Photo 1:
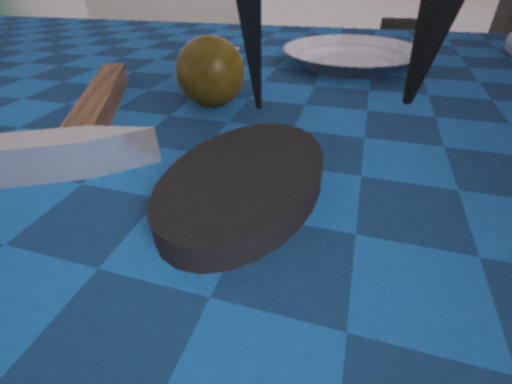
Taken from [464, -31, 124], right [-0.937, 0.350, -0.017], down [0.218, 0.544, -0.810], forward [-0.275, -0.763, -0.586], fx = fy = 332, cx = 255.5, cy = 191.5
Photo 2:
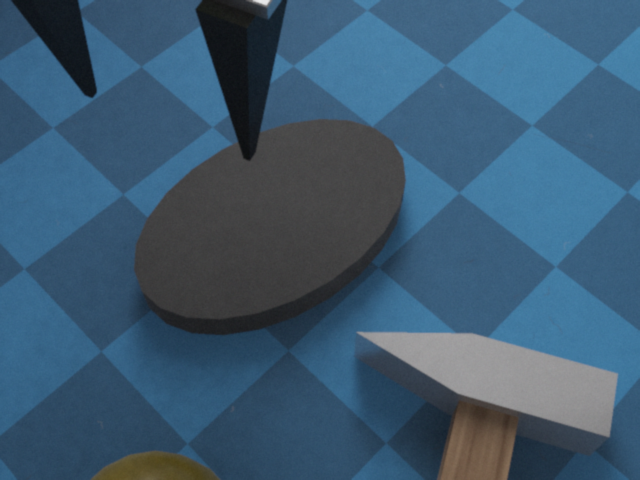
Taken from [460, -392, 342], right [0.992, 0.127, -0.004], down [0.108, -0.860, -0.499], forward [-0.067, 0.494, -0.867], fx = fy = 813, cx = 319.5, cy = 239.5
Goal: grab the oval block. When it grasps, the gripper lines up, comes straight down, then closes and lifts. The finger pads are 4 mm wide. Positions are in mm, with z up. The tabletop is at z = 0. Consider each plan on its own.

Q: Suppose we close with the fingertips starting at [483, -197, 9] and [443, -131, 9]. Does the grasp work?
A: No

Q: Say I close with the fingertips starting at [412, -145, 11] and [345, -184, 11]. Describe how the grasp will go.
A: A finger hits the oval block on the way in.
